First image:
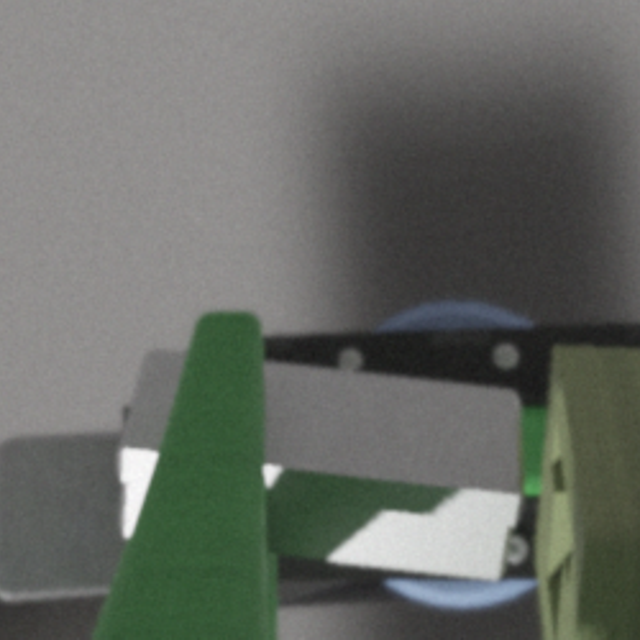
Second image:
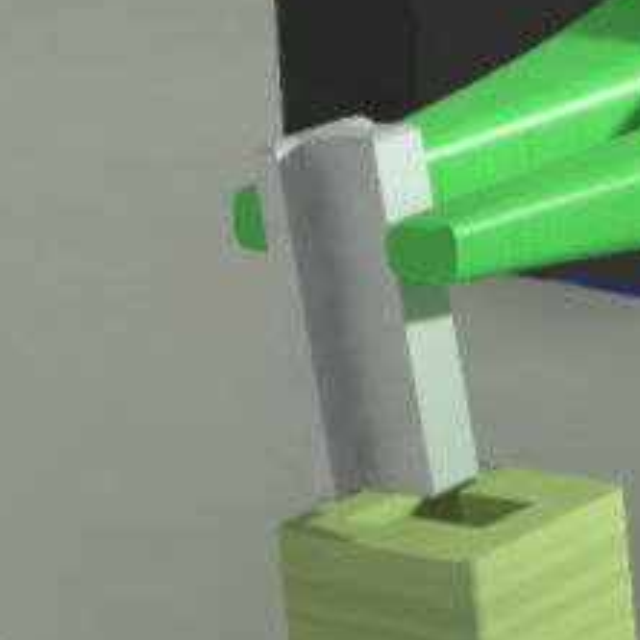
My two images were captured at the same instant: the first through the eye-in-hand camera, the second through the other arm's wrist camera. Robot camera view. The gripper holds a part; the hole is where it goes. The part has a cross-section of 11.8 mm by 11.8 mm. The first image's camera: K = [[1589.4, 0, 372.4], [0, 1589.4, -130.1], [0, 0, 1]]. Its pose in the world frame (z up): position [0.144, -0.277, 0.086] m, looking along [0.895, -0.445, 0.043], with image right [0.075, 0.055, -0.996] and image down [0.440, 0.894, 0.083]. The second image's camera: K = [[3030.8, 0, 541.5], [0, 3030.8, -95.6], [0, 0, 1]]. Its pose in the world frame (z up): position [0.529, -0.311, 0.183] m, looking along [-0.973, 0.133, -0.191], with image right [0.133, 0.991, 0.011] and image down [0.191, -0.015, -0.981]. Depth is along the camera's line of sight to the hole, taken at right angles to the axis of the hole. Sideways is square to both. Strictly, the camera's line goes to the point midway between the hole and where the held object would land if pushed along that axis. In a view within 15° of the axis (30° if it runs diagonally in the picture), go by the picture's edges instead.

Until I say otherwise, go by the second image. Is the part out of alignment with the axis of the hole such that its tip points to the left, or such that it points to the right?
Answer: Right

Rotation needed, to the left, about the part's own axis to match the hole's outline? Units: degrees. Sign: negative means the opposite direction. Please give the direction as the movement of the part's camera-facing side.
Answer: -3

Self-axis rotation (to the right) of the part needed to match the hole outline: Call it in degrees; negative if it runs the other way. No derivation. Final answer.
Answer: +3

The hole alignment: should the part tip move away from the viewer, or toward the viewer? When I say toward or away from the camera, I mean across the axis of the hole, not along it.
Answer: Away

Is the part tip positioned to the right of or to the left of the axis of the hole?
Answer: Left

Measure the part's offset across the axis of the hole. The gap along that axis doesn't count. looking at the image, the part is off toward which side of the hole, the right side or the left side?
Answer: the left side
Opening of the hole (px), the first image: (557, 546)
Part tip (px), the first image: (513, 498)
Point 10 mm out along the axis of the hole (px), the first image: (429, 541)
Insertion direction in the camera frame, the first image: [1.00, 0.04, 0.00]
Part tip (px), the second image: (408, 485)
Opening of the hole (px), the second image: (449, 506)
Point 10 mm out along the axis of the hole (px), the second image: (439, 395)
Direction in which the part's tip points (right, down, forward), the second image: [0.16, 0.98, 0.09]
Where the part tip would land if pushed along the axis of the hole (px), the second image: (411, 520)
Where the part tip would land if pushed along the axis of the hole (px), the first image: (552, 500)
